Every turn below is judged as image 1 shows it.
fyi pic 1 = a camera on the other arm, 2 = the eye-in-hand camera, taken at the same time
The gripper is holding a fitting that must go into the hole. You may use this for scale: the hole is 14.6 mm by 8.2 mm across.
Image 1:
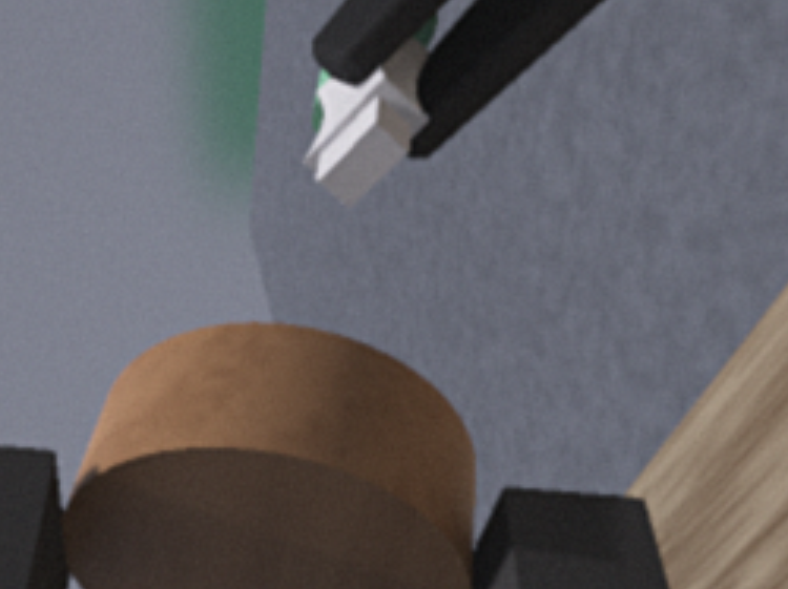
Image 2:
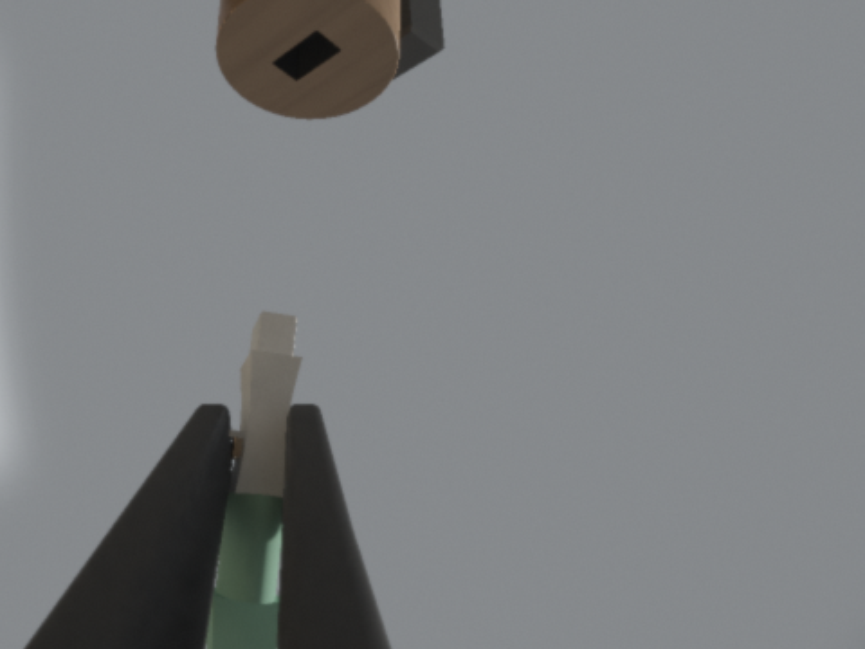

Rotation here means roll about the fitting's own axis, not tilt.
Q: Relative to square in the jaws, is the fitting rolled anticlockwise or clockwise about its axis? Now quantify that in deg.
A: 11° anticlockwise
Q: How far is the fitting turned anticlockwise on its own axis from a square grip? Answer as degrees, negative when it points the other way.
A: 11
